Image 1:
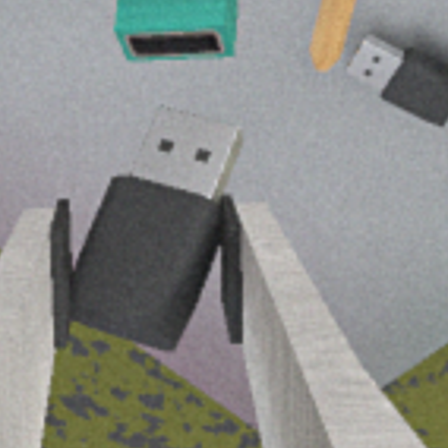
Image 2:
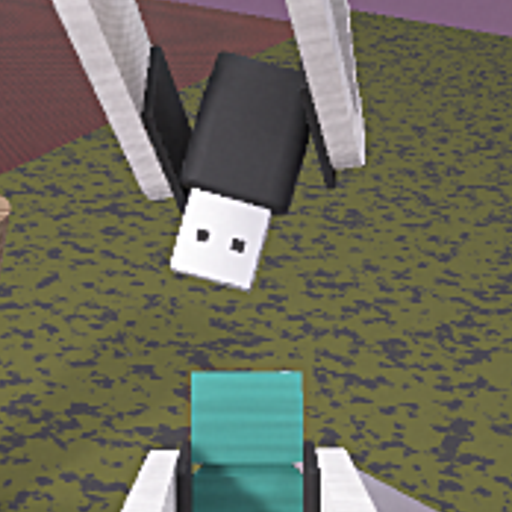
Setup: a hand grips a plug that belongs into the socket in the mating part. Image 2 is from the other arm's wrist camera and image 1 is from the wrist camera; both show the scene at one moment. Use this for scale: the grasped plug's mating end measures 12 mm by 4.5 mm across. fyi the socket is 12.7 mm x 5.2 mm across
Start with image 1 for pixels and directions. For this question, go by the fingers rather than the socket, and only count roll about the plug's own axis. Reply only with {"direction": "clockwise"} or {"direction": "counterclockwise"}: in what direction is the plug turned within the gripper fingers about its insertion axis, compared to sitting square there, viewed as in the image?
{"direction": "counterclockwise"}
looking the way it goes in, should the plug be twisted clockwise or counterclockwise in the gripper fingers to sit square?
clockwise
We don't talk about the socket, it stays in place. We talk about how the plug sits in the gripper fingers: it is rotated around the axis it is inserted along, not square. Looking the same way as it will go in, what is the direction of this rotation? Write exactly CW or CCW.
CCW
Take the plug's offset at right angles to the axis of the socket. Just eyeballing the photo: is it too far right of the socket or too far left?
It's too far right.
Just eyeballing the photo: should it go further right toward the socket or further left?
It should go further left.
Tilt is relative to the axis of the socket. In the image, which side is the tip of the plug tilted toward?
Right
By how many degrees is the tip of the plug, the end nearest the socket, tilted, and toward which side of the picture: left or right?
16° to the right
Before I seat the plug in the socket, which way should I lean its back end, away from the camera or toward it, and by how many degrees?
Toward the camera, by 5 degrees.
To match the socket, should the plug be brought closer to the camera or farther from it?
Farther
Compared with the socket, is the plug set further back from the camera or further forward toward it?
Further forward
